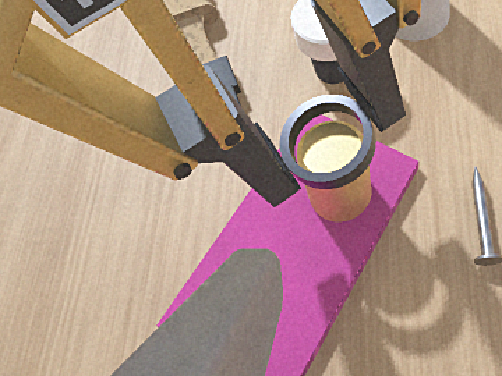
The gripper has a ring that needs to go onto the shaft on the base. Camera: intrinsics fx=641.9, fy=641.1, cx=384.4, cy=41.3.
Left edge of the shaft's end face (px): x=301, y=155
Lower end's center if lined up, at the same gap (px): x=330, y=145
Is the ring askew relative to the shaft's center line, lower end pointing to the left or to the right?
Right
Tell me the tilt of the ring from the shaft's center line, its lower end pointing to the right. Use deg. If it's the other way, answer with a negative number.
9
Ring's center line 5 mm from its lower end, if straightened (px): x=329, y=139
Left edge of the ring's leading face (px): x=286, y=158
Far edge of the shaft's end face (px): x=326, y=123
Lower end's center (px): x=330, y=145
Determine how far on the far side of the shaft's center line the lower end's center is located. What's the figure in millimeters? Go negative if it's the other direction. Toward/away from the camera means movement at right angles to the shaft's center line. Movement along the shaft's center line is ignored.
0.0
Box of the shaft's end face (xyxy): [301, 122, 361, 177]
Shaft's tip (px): x=331, y=149
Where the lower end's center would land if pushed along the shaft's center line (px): x=331, y=149
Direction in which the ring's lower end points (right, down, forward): [0.17, 0.54, 0.82]
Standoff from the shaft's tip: 2.8 mm
